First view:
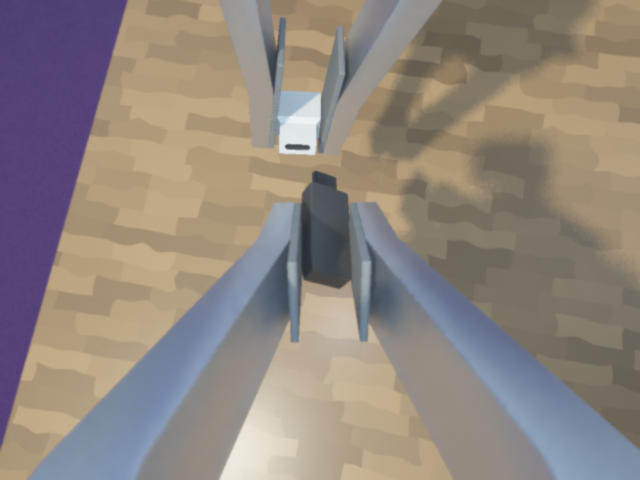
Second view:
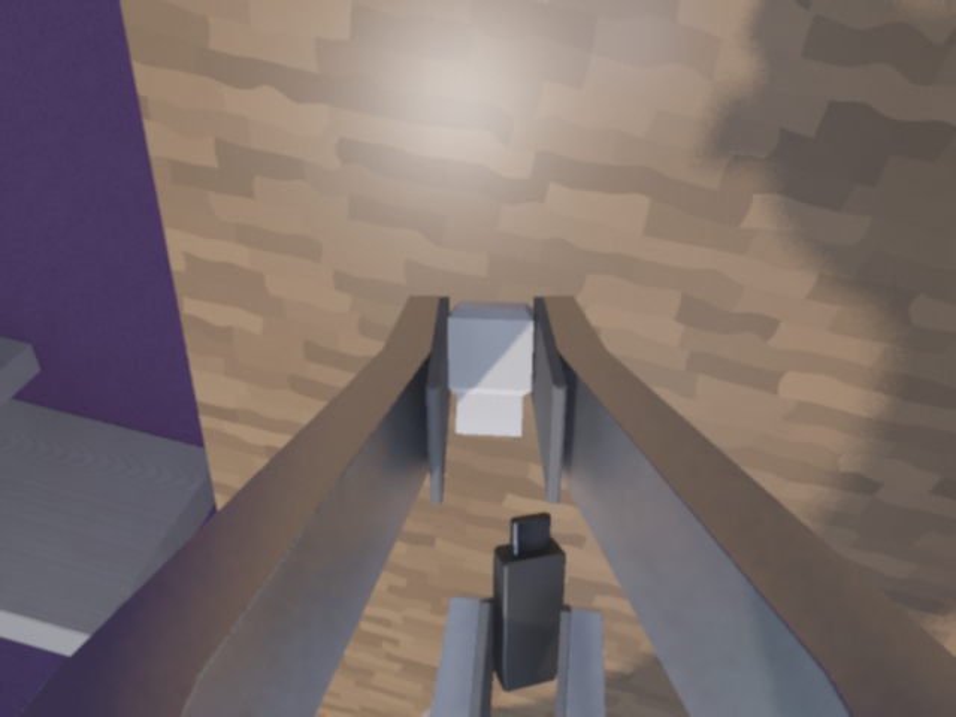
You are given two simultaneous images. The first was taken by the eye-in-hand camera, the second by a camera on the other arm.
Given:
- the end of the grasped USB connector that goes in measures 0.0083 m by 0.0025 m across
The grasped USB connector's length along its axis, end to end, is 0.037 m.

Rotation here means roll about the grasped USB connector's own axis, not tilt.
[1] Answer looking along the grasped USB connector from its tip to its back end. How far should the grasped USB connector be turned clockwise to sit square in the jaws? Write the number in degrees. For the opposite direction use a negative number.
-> 28.4
